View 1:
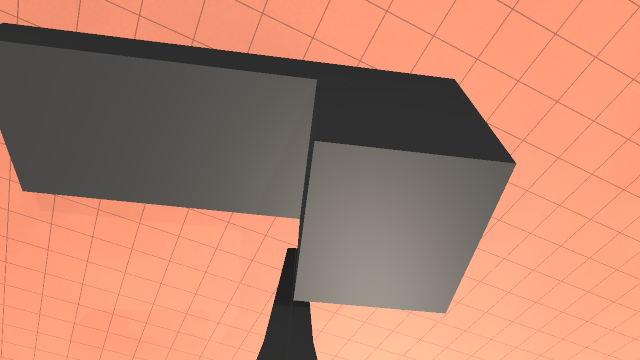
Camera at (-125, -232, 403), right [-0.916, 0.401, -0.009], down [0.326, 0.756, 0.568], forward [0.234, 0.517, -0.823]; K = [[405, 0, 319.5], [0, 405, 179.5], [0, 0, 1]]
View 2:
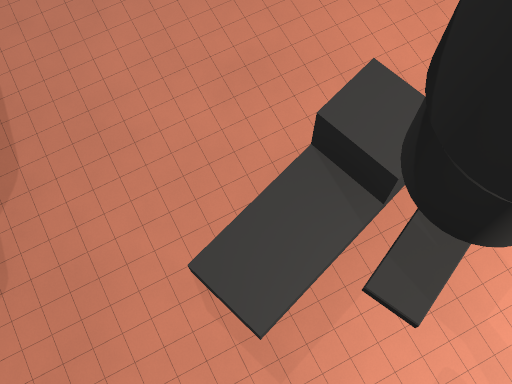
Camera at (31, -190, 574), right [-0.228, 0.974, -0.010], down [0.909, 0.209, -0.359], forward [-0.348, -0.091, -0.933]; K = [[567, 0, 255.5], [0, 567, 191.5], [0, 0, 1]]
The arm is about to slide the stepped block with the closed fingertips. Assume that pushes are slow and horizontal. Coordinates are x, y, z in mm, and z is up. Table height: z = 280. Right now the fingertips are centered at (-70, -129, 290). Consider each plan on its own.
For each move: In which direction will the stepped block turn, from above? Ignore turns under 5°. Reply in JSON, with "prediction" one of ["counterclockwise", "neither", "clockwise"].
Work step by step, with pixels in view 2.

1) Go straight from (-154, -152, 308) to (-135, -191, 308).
Center of mass: (341, 177)
Path: (406, 74) to (329, 88)
Looking along the push, its line passes 48 mm right of the center of mass.
Pushing on the right turns it counterclockwise.
Answer: {"prediction": "counterclockwise"}

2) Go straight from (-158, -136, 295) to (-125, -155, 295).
Center of mass: (341, 177)
Path: (431, 85) to (388, 129)
The line of the push goes through the center of mass.
That leaves almost no lever to turn it.
Answer: {"prediction": "neither"}
